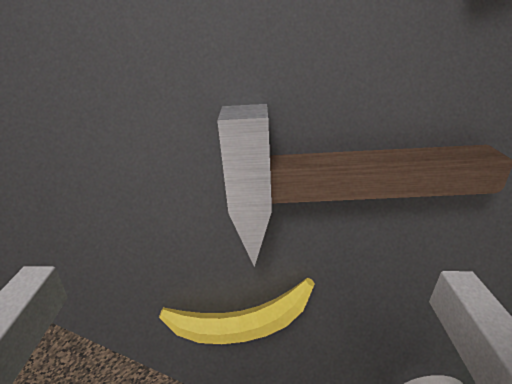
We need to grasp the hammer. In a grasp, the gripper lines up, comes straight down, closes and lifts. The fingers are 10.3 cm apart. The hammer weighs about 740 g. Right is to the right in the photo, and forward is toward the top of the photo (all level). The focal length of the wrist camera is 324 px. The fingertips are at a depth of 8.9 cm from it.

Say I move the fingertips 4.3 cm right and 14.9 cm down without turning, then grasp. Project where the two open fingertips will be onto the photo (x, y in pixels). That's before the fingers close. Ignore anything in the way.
(241, 116) and (394, 118)

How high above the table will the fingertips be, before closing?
0.6 cm

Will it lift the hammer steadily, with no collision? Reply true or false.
false

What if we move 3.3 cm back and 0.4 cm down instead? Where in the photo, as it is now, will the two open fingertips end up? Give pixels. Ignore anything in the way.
(97, 344) and (402, 347)

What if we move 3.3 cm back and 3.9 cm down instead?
(131, 269) and (369, 272)

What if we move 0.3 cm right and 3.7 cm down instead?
(121, 209) and (396, 212)

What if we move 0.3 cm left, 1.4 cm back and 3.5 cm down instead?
(111, 243) and (374, 246)

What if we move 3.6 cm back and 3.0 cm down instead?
(126, 291) and (375, 294)

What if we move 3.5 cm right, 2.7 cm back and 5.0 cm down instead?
(215, 244) and (443, 247)

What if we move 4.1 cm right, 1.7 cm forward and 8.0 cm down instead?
(230, 127) and (452, 130)

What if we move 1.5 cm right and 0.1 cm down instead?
(116, 281) and (486, 285)
